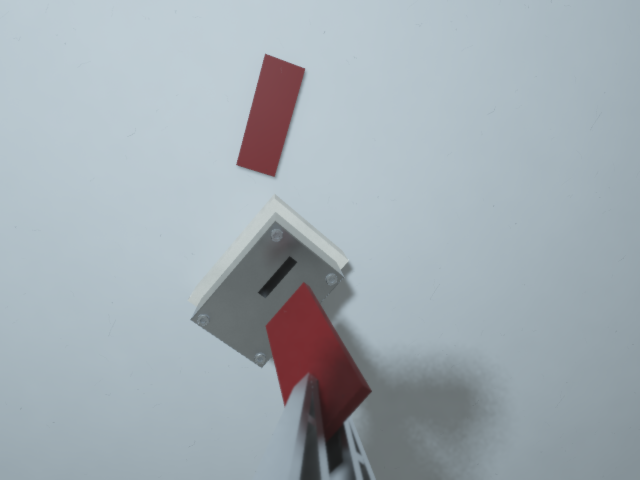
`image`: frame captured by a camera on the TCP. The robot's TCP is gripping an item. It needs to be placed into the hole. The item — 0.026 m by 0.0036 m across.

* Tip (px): (287, 305)
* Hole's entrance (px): (277, 277)
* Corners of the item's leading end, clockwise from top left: (303, 281), (309, 286), (271, 329), (265, 325)
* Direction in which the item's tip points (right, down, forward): [-0.26, -0.27, 0.93]
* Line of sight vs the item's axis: 28.2 degrees
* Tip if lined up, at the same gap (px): (277, 311)
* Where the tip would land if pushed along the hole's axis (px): (285, 273)
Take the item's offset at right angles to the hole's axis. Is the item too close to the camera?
Yes.
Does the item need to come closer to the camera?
No.
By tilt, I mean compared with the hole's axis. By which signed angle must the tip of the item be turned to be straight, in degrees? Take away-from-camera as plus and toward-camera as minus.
+1.9°
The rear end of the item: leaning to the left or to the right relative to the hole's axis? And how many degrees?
Right, 8.4 degrees
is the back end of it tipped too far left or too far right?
right
